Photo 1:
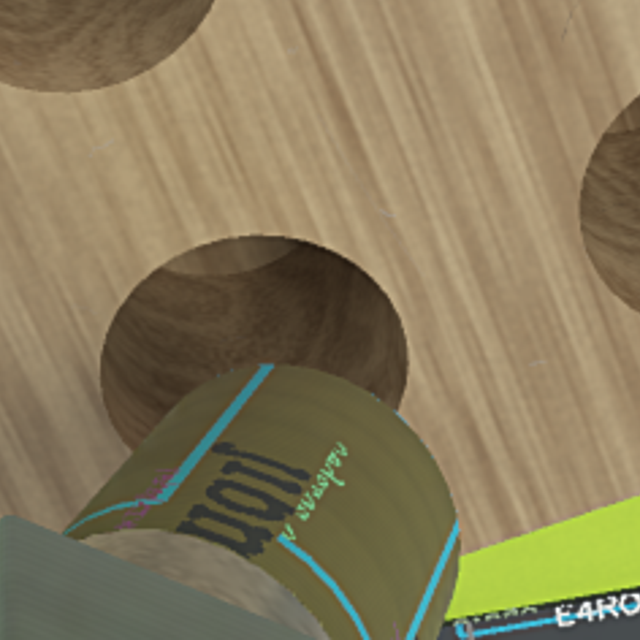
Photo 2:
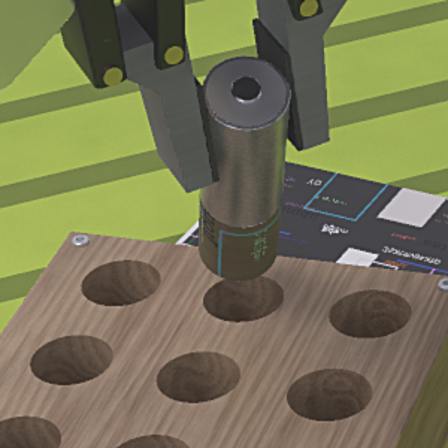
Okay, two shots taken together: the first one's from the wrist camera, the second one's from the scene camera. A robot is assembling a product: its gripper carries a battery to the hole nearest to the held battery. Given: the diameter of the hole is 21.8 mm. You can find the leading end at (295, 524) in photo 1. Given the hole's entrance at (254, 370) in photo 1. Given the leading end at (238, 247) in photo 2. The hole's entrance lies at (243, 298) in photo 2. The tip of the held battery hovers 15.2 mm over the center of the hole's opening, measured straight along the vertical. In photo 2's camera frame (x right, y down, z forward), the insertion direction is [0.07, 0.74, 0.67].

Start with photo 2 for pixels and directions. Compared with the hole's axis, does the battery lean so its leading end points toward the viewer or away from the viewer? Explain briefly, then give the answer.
If it were straight, the battery would be seen about 56° from end-on
It's seen about 31° from end-on
Its rear end leans 56 - 31 = 25° toward the viewer, so its leading end points away from the viewer
Final answer: Away
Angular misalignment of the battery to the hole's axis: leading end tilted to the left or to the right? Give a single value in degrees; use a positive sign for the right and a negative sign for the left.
-5
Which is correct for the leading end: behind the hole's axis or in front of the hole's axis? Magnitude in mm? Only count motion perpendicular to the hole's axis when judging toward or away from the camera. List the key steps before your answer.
Photo 2: leading end at (238, 247), hole at (243, 298)
Photo 1: leading end at (295, 524), hole at (254, 370)
Let g be the gap along the axis, d the offset away from photo 2's camera, and s the offset to the right in photo 2
s ≈ 0.2 mm
In photo 2 it looks 13.4 mm out along the axis: 0.82 g + 0.57 d = 13.4
In photo 1 it looks 0.7 mm across the axis (right is positive): 0.57 d - 0.82 s = 0.7
Solving: g = 15.3 mm, d = 1.5 mm
Final answer: Behind, 1.5 mm
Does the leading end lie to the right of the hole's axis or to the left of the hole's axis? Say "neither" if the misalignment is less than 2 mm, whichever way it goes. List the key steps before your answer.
Leading end at (238, 247), hole at (243, 298)
Gap along the axis ≈ 15.2 mm
Pushed straight in, it lands at (243, 294)
Its miss has a component of 0.7 px to the right
Scale that way ≈ 3.74 px/mm
Offset = 0.7 / 3.74 = 0.2 mm
Final answer: neither
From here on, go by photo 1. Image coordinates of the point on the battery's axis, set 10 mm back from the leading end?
(254, 590)
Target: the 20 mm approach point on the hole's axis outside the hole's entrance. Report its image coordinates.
(290, 558)
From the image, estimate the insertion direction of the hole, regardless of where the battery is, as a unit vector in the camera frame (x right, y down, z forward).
[-0.01, -0.34, 0.94]
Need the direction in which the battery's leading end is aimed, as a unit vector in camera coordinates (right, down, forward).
[0.36, -0.08, 0.93]
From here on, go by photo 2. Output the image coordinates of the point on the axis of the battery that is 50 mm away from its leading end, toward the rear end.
(243, 139)
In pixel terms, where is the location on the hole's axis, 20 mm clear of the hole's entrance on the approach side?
(236, 235)
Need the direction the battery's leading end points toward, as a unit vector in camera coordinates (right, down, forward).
[-0.06, 0.39, 0.92]
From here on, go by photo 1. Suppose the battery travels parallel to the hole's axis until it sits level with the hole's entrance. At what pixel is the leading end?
(267, 385)
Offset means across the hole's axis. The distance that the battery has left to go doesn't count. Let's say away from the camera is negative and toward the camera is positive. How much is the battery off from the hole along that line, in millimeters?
-1.4 mm
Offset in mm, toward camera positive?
-1.4 mm
